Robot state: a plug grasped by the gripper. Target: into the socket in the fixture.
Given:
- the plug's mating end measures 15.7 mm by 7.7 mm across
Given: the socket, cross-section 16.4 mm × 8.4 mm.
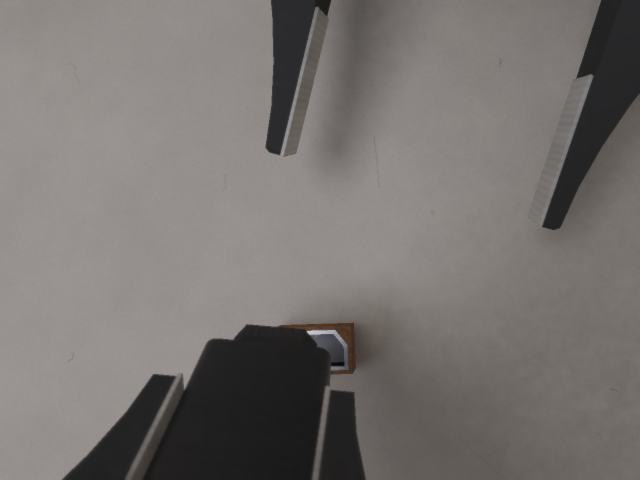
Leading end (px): (275, 343)
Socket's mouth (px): (312, 350)
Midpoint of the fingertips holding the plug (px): (254, 416)
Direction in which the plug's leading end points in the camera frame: [0.10, -0.42, 0.90]
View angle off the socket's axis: 11°
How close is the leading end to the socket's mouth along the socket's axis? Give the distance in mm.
Unclear when looking along the axis: about 37 to 55 mm. A look from the side would help.
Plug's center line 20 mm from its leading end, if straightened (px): (249, 356)
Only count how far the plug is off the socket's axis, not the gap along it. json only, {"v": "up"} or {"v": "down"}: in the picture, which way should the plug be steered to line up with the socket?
{"v": "down"}
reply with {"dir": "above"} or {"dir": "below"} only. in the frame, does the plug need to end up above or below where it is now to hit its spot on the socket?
{"dir": "below"}
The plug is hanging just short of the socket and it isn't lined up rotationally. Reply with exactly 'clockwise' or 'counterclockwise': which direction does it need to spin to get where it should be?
counterclockwise
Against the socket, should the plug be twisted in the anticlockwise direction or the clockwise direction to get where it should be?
anticlockwise
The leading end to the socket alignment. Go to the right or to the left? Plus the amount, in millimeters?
Right, 0.1 mm
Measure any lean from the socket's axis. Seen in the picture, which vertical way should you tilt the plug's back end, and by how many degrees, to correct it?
Up, 28°
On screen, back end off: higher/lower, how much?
Lower, 28°
